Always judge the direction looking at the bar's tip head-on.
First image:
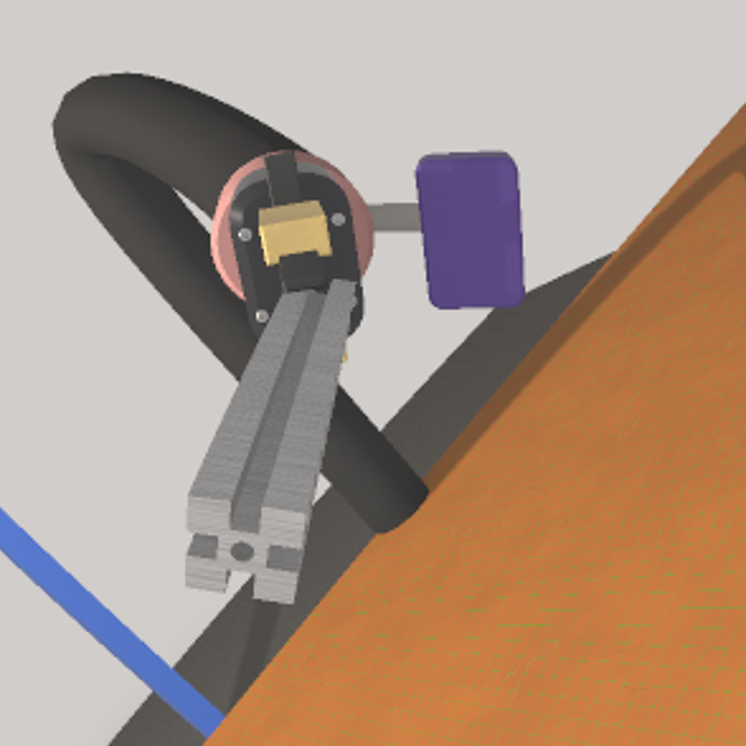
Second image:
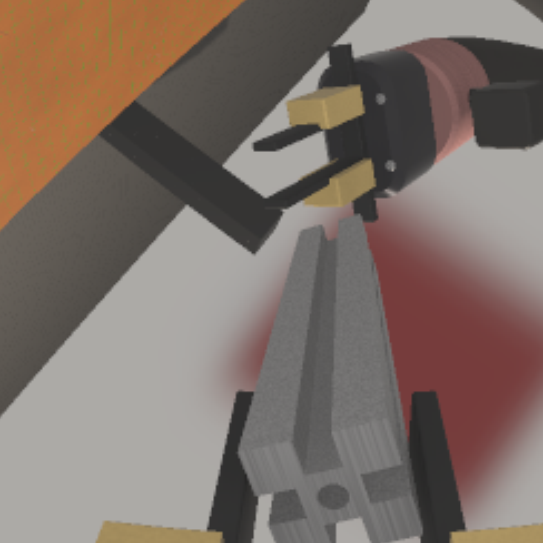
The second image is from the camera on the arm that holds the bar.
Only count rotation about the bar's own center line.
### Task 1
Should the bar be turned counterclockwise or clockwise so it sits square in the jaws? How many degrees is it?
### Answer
16° counterclockwise
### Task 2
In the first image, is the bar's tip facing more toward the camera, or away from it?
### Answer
Toward
